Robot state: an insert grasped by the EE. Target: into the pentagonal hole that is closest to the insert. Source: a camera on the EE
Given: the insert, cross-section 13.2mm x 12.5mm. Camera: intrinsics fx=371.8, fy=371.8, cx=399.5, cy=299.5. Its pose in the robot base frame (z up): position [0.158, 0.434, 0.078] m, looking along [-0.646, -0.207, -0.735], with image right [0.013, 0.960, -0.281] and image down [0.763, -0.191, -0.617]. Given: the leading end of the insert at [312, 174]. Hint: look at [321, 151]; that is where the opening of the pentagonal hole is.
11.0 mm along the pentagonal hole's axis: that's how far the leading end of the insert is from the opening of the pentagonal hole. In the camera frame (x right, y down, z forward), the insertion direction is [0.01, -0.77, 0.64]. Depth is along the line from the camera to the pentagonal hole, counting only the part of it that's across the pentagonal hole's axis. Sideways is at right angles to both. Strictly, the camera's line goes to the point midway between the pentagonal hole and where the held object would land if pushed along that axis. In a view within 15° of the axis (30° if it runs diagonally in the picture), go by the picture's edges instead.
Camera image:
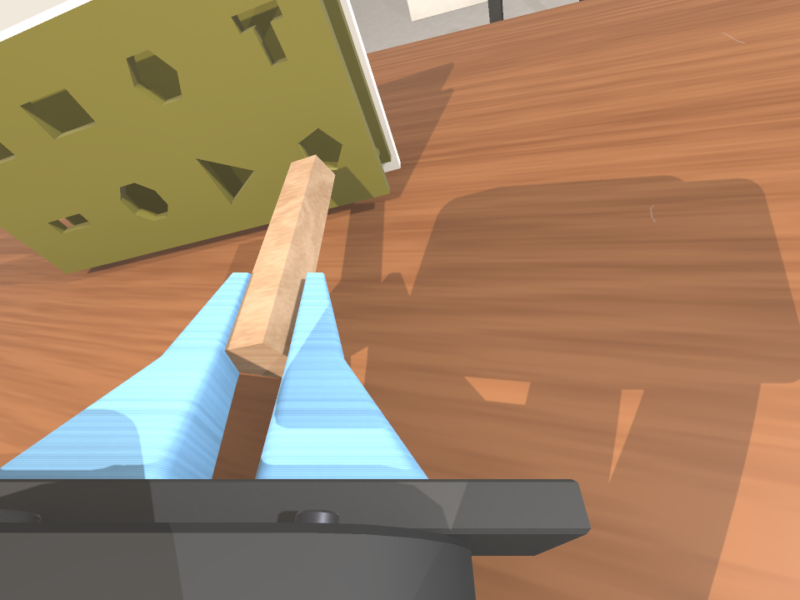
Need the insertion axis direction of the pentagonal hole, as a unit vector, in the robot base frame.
[-1.00, 0.02, 0.00]

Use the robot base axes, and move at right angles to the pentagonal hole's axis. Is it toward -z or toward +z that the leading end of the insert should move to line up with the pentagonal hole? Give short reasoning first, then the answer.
Move to the right ≈ 0.8 mm, along [0.02, 0.77, -0.64]
Move away from the viewer ≈ -2.0 mm, along [-0.01, -0.64, -0.77]
z: 0.8 × -0.64 + -2.0 × -0.77 = 1.0 mm
So: +z

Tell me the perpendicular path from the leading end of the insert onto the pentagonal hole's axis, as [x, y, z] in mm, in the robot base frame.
[0.0, 1.8, 1.0]

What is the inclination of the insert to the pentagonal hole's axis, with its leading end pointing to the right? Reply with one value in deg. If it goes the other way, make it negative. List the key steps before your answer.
Leading end at [312, 174]
50 mm back along its center line: [278, 300]
If it were straight, that would be at [276, 300]
The difference has a component of 1.7 px to the right
At about 4.79 px/mm, that's 1.7 / 4.79 = 0.4 mm
Its back end leans asin(0.4 / 50) = 0° that way
So: 0

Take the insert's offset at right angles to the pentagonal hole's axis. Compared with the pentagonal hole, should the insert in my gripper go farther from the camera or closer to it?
It should go closer to the camera.

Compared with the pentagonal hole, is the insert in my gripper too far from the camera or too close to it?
It's too far from the camera.

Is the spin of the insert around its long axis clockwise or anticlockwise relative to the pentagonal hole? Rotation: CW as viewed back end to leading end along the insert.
clockwise

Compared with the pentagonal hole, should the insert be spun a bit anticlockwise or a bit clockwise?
anticlockwise

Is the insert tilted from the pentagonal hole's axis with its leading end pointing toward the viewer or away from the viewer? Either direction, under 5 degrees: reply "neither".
neither

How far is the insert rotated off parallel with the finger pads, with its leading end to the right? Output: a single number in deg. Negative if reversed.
0

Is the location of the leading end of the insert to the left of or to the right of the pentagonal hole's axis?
left

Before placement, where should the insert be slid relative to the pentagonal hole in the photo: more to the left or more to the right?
It should be slid more to the right.

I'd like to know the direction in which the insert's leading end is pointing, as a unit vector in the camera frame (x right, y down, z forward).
[0.00, -0.77, 0.64]

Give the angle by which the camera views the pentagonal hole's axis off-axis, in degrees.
31

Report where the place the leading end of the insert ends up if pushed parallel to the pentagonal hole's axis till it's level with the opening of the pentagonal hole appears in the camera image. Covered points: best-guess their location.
[317, 156]
